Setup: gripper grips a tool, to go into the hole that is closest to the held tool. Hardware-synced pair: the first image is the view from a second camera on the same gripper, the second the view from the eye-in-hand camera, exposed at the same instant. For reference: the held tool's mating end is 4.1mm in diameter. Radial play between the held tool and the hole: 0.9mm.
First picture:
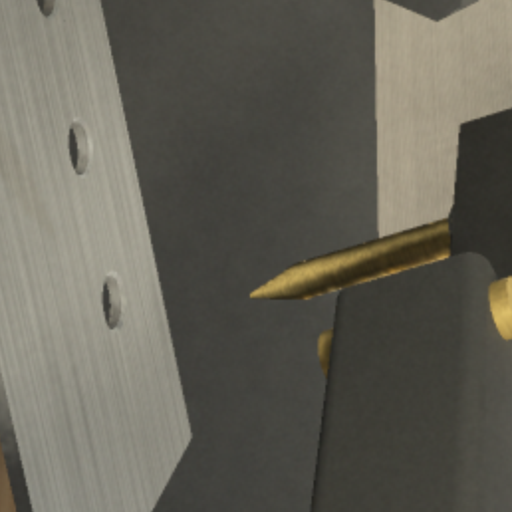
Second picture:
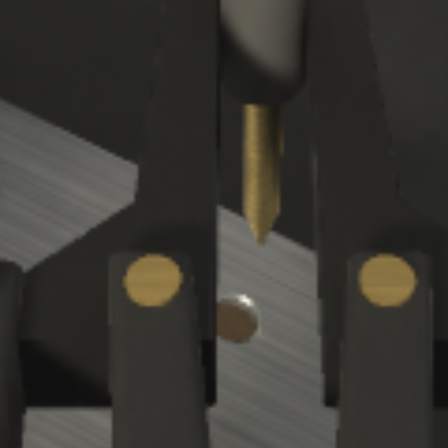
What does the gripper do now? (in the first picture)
Tilt the tool's rear end 8° down in the image and 8° away from the camera, pivoting on its tip. Shift the tool 1 mm up in the image and 2 mm away from the camera. Then slide it straight in.
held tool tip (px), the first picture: [251, 296]
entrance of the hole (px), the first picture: [114, 301]
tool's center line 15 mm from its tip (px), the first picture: [374, 259]
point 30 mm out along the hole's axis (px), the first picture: [373, 268]
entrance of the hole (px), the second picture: [234, 317]
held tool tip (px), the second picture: [261, 243]
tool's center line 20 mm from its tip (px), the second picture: [262, 119]
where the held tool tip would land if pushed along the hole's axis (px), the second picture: [233, 332]
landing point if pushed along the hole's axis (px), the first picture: [109, 314]

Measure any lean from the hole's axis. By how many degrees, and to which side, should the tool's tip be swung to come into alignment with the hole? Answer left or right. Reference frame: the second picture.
11 degrees, left

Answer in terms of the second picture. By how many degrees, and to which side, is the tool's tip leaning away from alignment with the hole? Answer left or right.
11 degrees, right
